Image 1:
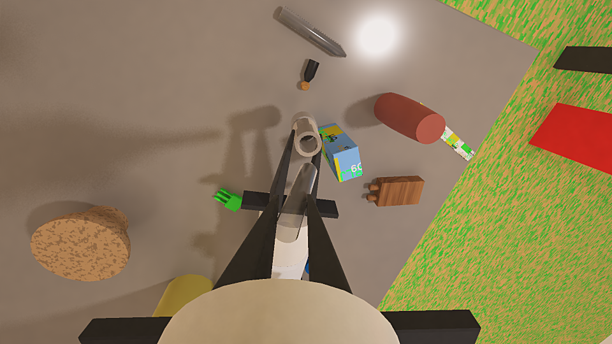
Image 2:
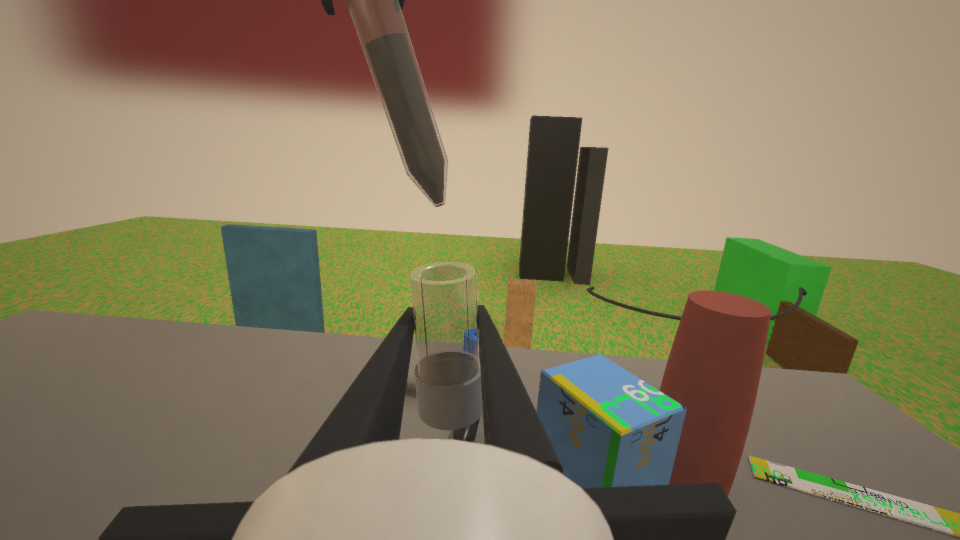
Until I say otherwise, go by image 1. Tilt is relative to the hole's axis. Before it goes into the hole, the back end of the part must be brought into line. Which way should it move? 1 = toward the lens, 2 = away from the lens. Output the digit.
2
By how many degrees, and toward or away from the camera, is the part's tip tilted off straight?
6.3 degrees, away from the camera.
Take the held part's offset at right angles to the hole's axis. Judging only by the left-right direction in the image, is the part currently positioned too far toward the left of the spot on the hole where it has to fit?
Yes
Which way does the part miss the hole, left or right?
left
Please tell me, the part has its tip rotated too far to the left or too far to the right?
Too far to the right.
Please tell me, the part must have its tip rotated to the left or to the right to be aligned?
To the left.
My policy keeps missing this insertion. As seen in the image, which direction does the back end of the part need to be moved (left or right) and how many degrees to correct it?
Right, 13.7 degrees
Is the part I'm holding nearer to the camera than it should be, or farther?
It's farther than it should be.
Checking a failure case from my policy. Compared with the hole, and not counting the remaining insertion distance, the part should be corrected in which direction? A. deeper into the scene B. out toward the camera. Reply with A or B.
B
